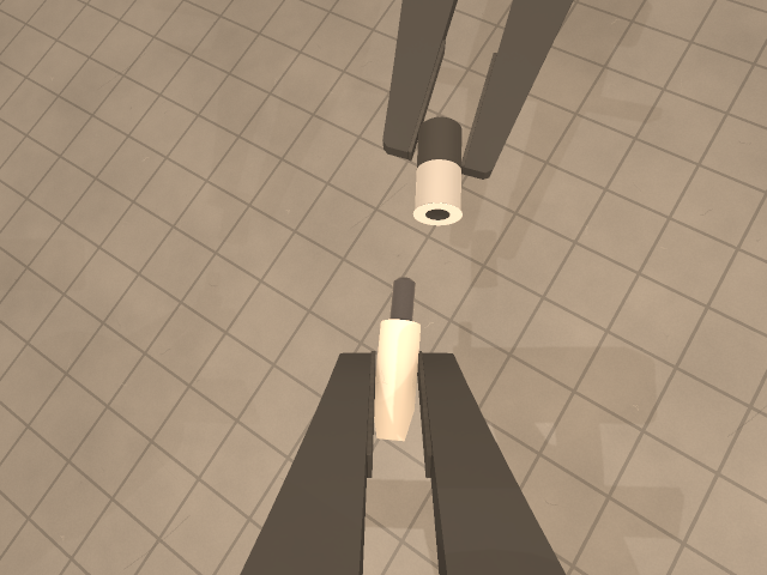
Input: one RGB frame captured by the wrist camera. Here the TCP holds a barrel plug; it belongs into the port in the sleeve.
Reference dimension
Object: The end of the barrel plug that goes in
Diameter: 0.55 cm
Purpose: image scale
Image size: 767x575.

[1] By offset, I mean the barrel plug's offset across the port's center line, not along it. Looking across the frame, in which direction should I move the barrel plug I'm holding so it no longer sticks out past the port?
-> To the right.
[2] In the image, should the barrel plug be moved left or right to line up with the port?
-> Right
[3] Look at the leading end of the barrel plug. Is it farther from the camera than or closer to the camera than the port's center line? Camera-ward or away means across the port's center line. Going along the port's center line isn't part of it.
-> Farther
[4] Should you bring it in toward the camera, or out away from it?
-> In toward the camera
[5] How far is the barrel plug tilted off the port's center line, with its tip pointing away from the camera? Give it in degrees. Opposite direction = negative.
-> -2
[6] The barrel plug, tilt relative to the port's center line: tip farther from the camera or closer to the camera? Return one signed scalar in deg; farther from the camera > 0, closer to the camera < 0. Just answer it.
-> -2
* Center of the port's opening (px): [437, 214]
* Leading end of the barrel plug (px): [404, 279]
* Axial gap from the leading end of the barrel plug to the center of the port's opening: 16.3 mm
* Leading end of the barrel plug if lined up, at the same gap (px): [435, 277]
